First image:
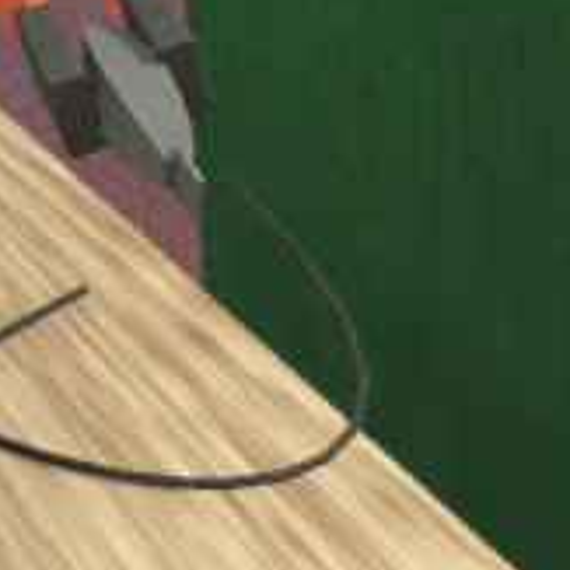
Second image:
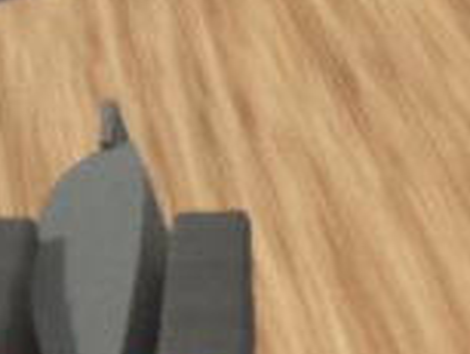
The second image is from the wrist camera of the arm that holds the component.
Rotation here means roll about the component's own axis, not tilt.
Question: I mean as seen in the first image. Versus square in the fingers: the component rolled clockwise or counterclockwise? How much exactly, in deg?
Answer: 15 deg clockwise
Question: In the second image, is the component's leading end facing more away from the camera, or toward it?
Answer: Away
